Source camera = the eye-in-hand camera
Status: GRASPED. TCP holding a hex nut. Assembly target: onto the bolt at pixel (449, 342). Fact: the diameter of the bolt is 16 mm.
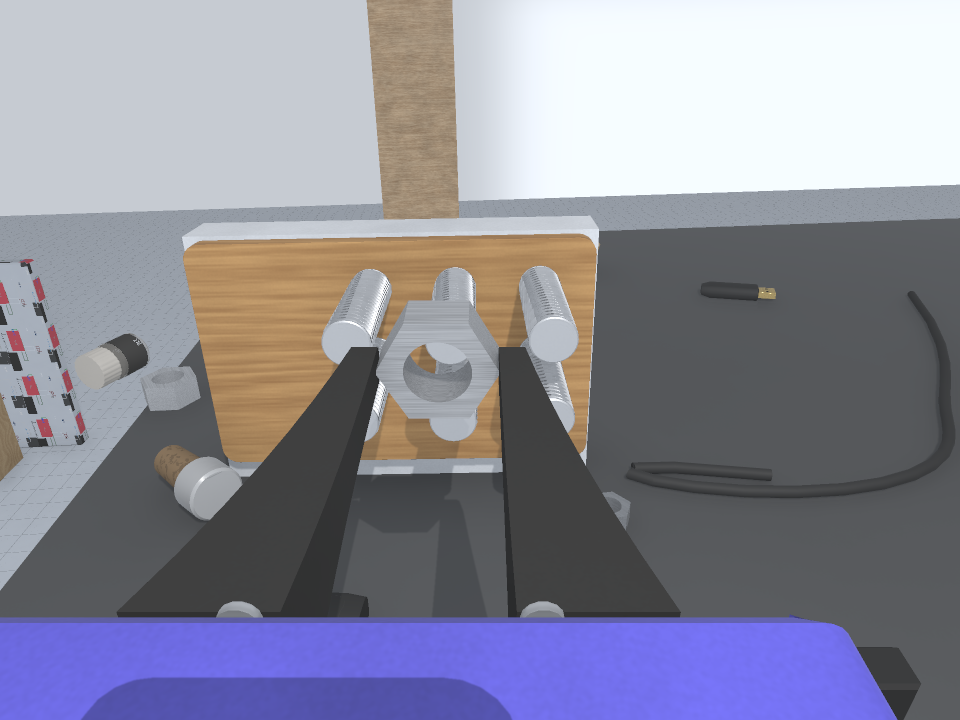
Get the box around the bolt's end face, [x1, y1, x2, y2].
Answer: [426, 320, 473, 363]
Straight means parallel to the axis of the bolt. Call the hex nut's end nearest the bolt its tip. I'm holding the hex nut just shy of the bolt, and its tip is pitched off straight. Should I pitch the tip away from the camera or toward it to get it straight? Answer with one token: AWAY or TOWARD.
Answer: AWAY
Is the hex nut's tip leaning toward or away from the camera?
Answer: It's leaning toward the camera.
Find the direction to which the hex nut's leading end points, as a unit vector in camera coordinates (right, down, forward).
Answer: [0.00, -0.48, 0.88]
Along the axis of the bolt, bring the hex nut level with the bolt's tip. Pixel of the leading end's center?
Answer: [446, 301]
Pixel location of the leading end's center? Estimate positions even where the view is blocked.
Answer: [440, 346]
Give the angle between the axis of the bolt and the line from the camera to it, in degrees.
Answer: 23°
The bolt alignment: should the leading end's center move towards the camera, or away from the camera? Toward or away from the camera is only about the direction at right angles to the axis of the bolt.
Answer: Away
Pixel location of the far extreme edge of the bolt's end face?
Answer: [447, 363]
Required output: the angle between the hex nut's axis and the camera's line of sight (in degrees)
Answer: 28°
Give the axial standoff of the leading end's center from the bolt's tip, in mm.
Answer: 34 mm
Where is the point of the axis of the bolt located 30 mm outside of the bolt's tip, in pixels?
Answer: [445, 387]
